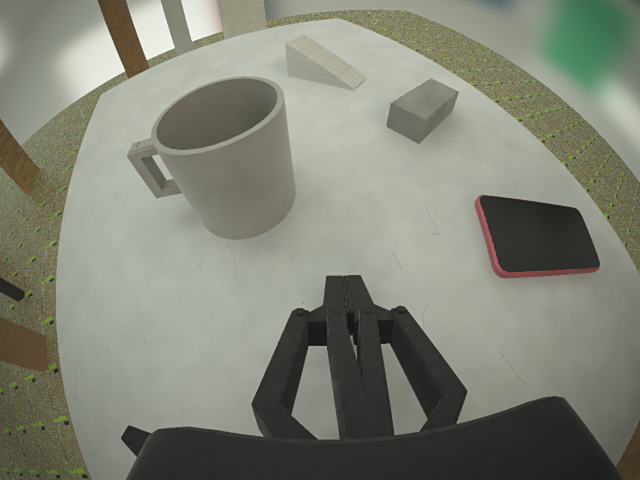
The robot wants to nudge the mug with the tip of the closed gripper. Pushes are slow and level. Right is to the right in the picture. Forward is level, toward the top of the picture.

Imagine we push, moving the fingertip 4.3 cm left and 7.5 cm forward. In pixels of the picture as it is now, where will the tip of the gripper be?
(280, 187)

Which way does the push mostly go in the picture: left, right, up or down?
up

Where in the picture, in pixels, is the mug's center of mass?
(225, 165)

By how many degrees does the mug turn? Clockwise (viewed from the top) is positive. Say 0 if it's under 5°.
-22
